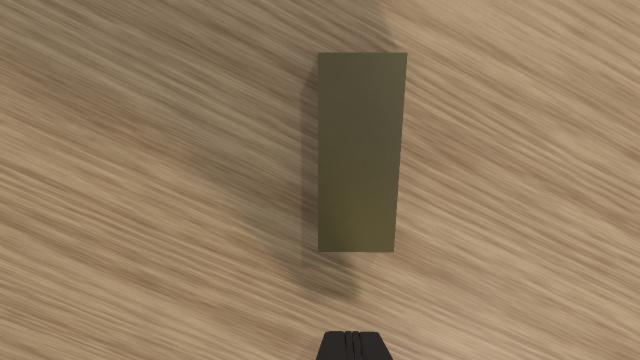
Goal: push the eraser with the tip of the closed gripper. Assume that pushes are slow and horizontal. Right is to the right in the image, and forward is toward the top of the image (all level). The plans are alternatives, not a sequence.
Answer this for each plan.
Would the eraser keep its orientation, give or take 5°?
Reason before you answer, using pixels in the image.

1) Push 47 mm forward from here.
Center of mass: (357, 154)
Path: (351, 336) to (356, 210)
The line of the push goes through the center of mass.
That leaves almost no lever to turn it.
Answer: Yes

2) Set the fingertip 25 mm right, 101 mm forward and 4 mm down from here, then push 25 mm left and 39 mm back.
Center of mass: (357, 154)
Path: (447, 28) to (354, 160)
Looking along the push, its line passes 1 mm left of the center of mass.
The fingertip meets that side 57° from head-on, so it slides along it, and the force ends up right of the center of mass.
That turns it counterclockwise.
Answer: No

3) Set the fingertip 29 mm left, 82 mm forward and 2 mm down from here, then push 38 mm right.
Center of mass: (357, 154)
Path: (258, 97) to (388, 98)
Looking along the push, its line passes 17 mm left of the center of mass.
Pushing on the left turns it clockwise.
Answer: No

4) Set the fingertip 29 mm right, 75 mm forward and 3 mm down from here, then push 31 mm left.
Center of mass: (357, 154)
Path: (456, 121) to (350, 120)
Looking along the push, its line passes 11 mm right of the center of mass.
Pushing on the right turns it counterclockwise.
Answer: No

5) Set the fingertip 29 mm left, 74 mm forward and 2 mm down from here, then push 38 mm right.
Center of mass: (357, 154)
Path: (260, 124) to (389, 125)
Looking along the push, its line passes 9 mm left of the center of mass.
Pushing on the left turns it clockwise.
Answer: No

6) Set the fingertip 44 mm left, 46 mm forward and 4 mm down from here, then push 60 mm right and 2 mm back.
Center of mass: (357, 154)
Path: (218, 209) to (404, 215)
Looking along the push, its line passes 20 mm right of the center of mass.
Pushing on the right turns it counterclockwise.
Answer: No
